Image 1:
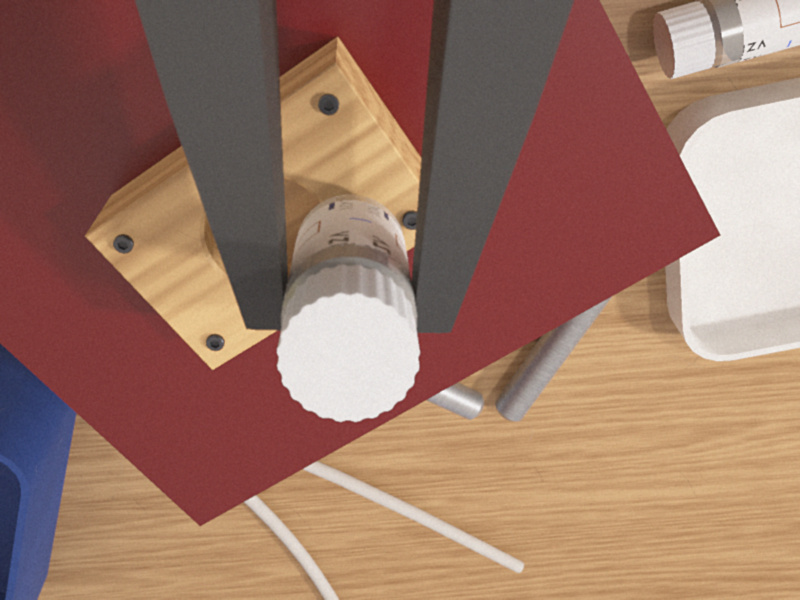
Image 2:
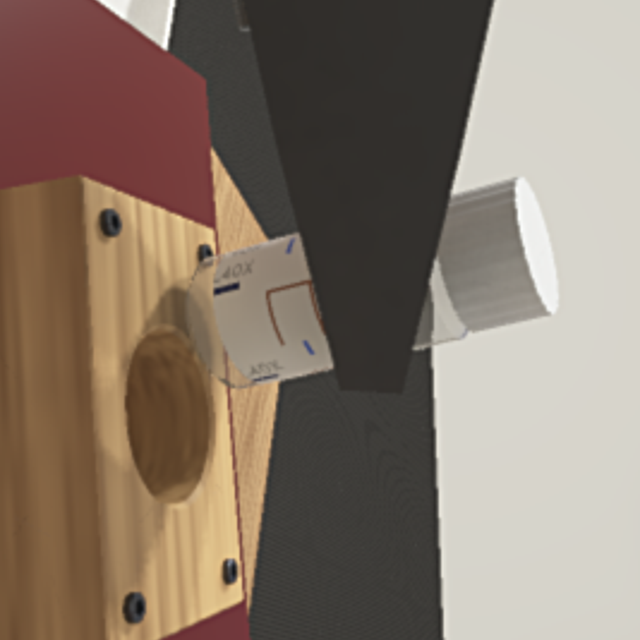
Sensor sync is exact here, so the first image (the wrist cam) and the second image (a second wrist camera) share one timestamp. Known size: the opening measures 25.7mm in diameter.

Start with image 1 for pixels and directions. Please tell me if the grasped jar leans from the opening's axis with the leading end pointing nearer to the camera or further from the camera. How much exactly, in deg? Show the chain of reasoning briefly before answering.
Leading end at [350, 243]
50 mm back along its center line: [348, 350]
If it were straight, that would be at [349, 389]
The difference has a component of 37.2 px nearer to the camera
At about 5.66 px/mm, that's 37.2 / 5.66 = 6.6 mm
Its rear end leans asin(6.6 / 50) = 8° that way, so its leading end points further from the camera
Answer: further, 8 deg
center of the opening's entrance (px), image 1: [267, 236]
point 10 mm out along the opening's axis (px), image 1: [263, 258]
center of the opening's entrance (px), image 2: [174, 415]
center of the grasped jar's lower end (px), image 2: [217, 325]
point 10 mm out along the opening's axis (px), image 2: [237, 407]
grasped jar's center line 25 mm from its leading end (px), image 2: [360, 289]
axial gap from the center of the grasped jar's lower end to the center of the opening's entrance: 3.4 mm
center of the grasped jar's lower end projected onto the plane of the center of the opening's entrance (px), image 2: [197, 328]
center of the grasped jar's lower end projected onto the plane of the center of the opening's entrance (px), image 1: [350, 236]
